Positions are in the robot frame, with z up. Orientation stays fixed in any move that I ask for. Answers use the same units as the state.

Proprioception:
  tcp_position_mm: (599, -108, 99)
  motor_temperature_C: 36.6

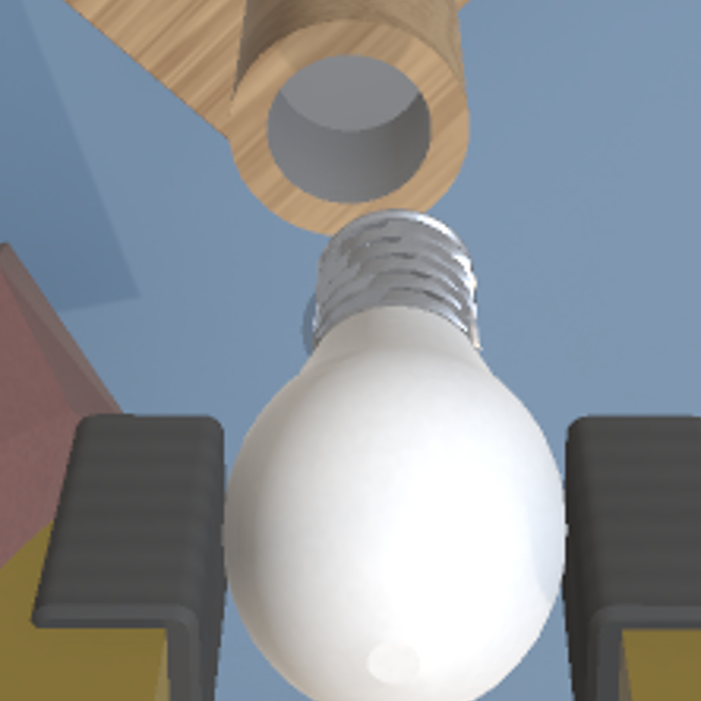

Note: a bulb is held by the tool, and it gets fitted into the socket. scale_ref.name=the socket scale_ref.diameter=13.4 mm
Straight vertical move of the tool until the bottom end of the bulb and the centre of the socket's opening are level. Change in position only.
(0, 0, -14)
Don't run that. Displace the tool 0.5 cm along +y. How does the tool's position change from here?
(0, 5, 0)
